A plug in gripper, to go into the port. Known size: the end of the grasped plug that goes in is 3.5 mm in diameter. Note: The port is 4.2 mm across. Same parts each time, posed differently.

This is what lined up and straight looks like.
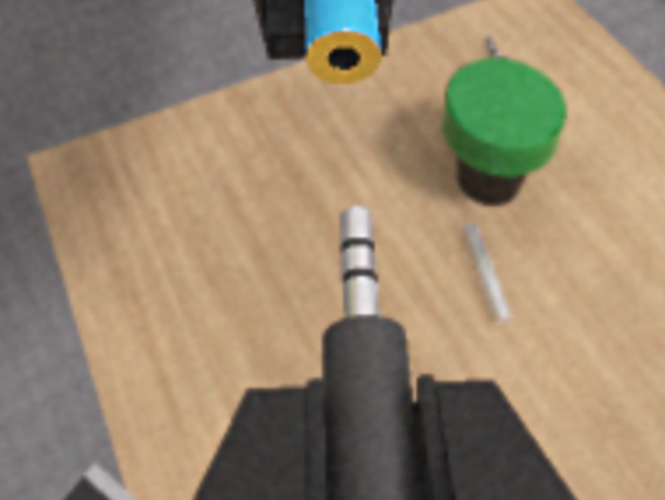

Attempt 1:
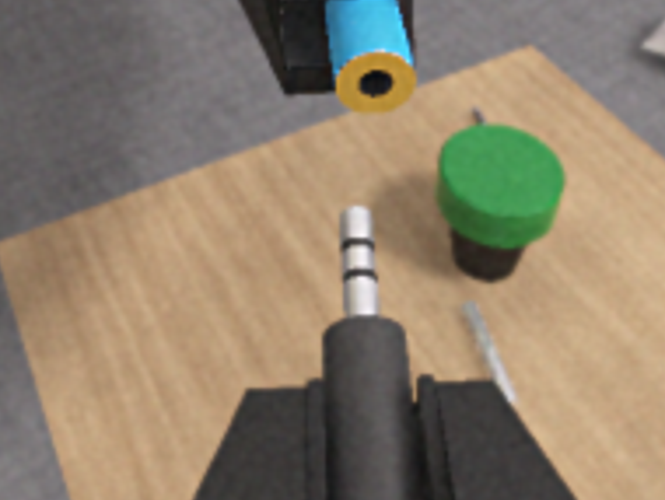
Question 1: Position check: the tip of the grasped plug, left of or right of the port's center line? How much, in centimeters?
Left, 0.47 cm

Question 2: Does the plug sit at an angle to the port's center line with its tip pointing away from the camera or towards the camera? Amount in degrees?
Towards, 5°

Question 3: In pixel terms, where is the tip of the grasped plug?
(355, 212)

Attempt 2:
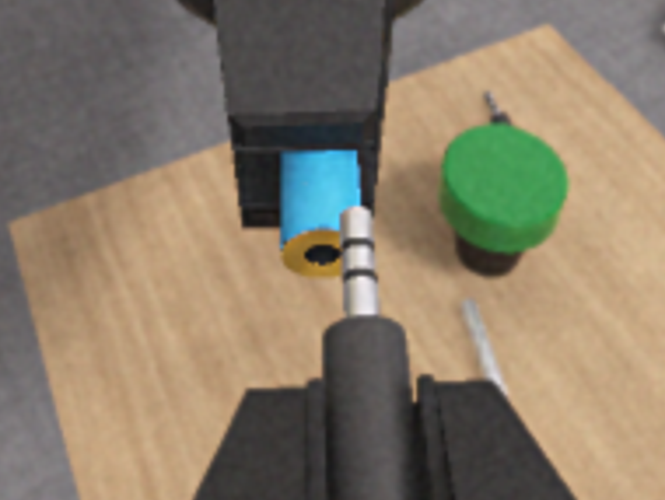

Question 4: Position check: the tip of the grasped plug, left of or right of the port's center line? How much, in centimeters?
Right, 0.38 cm

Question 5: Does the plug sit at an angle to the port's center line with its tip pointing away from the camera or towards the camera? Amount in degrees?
0°

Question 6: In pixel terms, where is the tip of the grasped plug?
(355, 212)

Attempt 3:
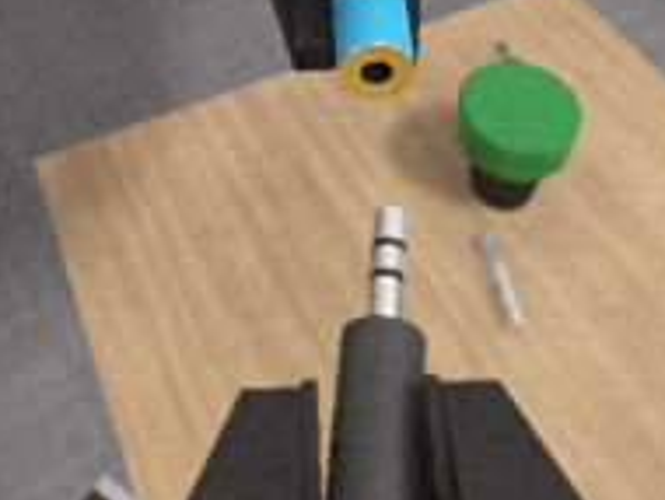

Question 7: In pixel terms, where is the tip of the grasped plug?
(391, 212)

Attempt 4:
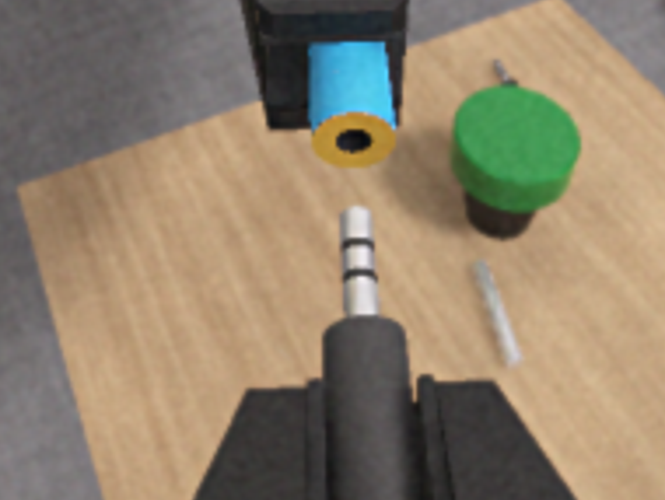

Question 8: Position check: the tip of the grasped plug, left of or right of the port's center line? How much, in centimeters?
Left, 0.04 cm

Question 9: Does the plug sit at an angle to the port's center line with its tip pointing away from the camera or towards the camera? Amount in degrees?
0°

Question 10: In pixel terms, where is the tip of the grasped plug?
(355, 212)

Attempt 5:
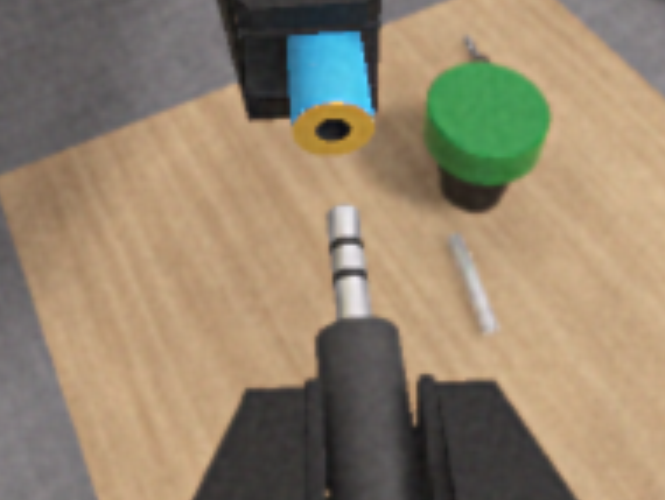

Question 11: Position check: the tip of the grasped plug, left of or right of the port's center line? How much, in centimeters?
0.00 cm

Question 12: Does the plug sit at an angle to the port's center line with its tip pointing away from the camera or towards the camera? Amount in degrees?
0°

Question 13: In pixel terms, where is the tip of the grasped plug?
(342, 211)

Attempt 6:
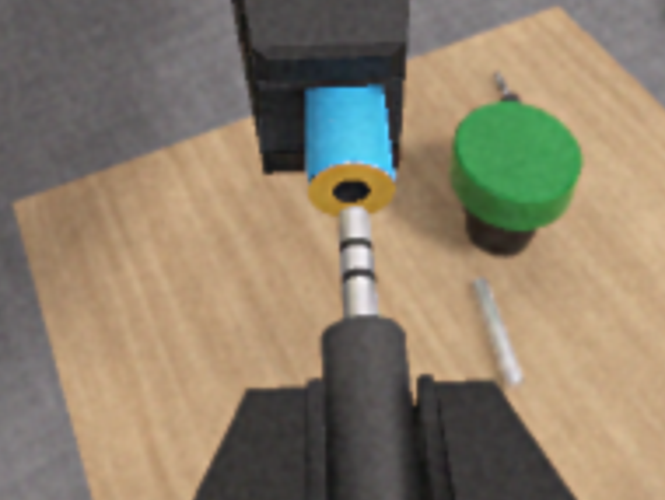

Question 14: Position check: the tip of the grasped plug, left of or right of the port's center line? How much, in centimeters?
0.00 cm

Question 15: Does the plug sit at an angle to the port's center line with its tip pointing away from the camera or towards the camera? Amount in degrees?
0°

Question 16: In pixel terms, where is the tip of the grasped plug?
(352, 213)

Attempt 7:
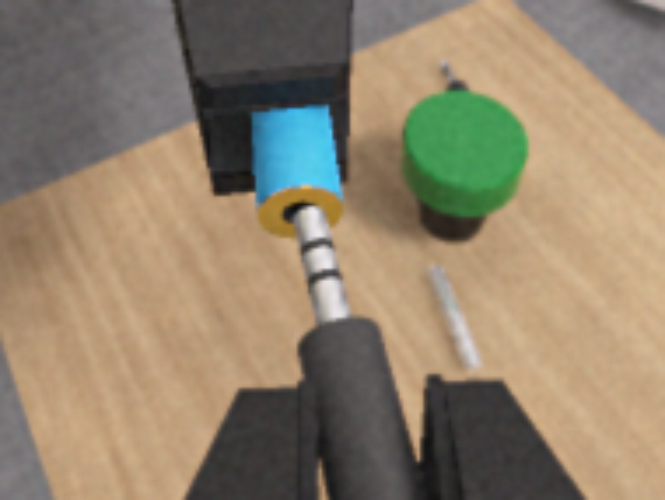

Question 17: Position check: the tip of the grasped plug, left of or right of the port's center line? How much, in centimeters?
Right, 0.08 cm

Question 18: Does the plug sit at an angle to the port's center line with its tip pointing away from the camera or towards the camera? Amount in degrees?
Towards, 2°

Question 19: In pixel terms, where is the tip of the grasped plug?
(308, 213)
